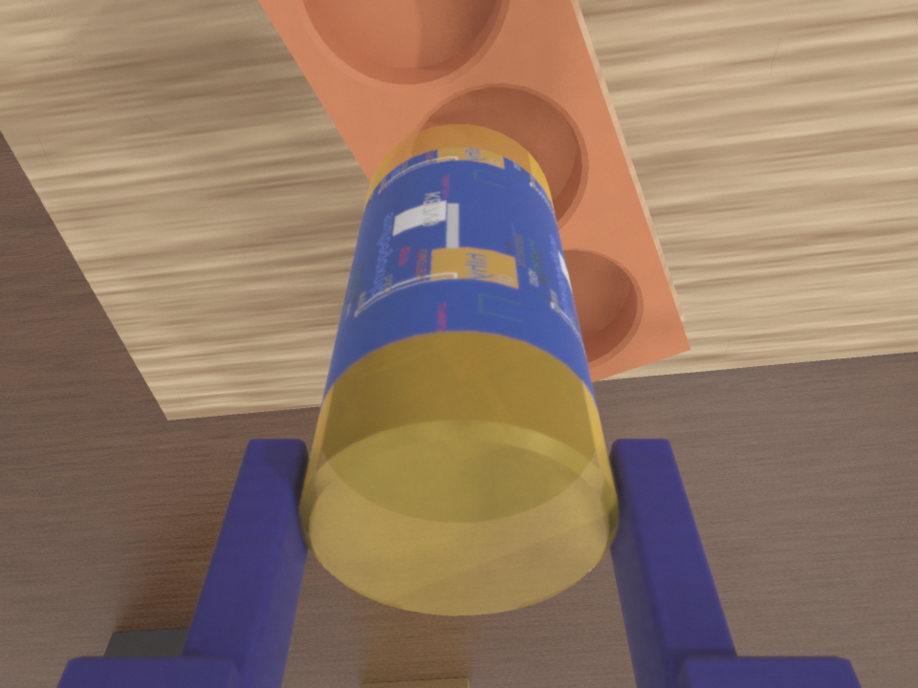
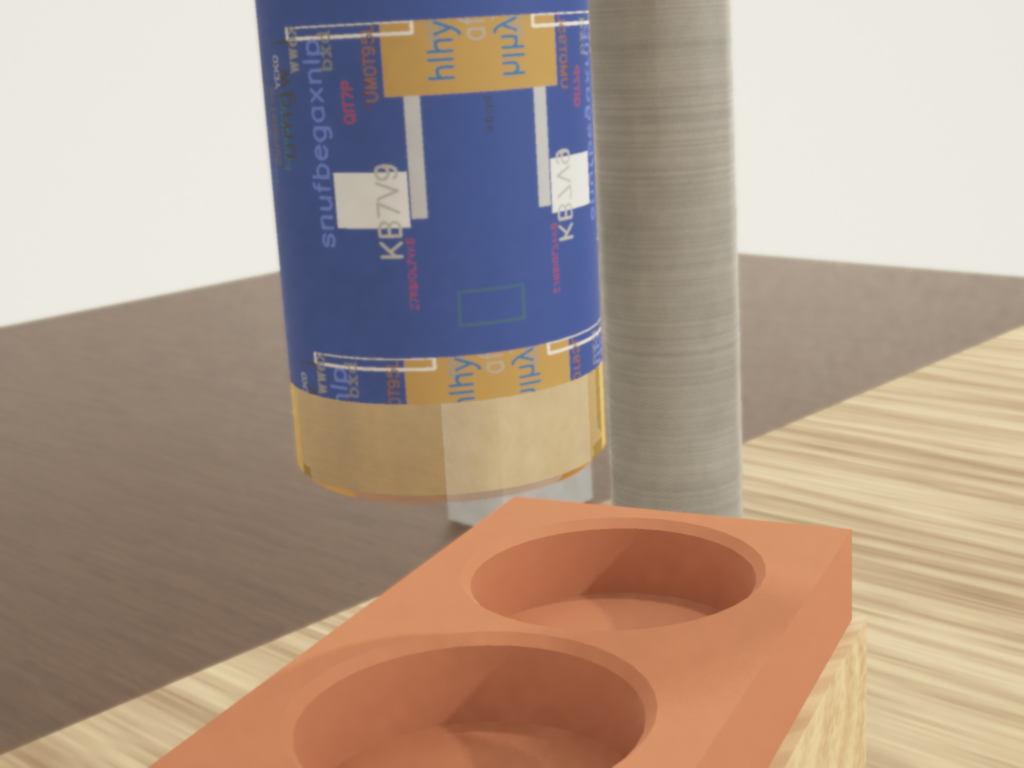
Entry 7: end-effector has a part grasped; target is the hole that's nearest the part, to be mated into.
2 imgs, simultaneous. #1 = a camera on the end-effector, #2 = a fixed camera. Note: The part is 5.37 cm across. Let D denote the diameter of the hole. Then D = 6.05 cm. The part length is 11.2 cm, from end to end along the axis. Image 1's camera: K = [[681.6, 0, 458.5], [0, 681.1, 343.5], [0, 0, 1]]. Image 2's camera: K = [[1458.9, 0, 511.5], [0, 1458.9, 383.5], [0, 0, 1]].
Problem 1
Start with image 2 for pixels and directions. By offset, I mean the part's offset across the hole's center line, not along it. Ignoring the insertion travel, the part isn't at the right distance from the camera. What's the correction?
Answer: Bring it closer to the camera.
